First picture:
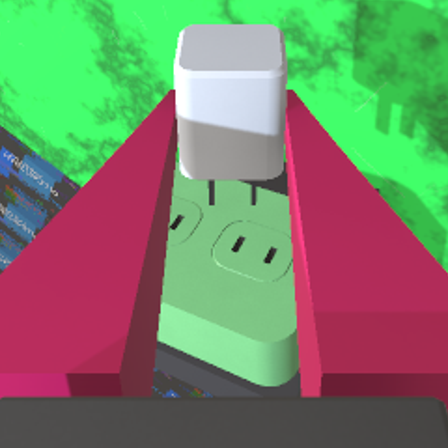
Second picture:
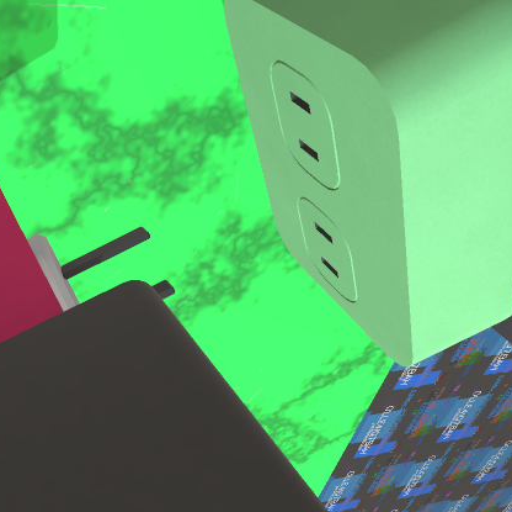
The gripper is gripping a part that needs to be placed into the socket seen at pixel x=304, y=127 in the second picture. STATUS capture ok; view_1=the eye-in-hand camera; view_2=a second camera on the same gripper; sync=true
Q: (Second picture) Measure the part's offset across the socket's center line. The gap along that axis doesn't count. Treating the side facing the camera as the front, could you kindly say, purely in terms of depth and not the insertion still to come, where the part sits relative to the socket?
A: In front of it

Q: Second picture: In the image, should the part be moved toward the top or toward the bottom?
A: Top

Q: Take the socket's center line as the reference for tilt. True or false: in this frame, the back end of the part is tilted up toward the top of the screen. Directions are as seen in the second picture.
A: True
